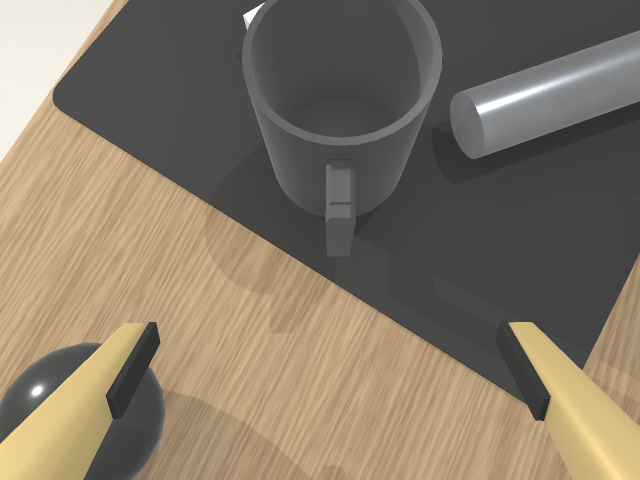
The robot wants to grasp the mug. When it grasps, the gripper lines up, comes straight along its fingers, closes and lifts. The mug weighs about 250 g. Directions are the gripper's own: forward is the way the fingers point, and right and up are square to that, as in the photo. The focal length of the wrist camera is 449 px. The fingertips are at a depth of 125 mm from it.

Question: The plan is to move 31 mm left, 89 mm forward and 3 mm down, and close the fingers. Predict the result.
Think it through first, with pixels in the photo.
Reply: Open fingertips: (159, 215) and (362, 214)
Their height above the table: 64 mm
Way in: clear.
The fingers overlap it by 21 mm from their tips.
Width at the pads: 14 mm
Once gripped, the pads press on it head-on.
Weight: about 250 g
Center of mass: (339, 132)
The pads can hold that.
Answer: It's held firmly, and lifts cleanly.
